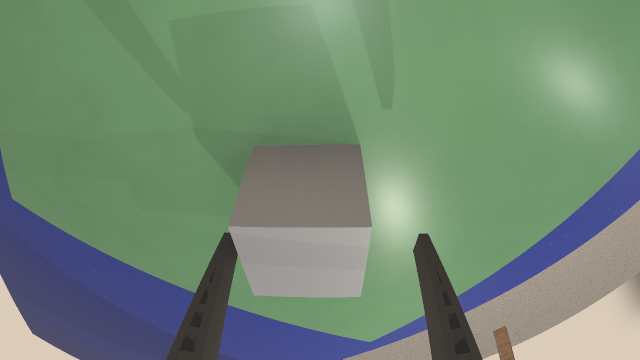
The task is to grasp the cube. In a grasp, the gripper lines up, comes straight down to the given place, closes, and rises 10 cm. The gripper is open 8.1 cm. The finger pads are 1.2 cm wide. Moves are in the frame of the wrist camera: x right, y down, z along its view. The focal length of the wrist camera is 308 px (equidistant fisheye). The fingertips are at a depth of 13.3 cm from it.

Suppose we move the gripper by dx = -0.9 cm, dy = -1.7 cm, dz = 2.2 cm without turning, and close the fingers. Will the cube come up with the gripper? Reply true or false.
true

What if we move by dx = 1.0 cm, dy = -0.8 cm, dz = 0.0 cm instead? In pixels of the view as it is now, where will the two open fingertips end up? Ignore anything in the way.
(258, 225) and (437, 225)

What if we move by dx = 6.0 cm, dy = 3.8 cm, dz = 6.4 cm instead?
(353, 278) and (464, 273)

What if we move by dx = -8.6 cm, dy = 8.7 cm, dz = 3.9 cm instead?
(144, 341) and (252, 359)
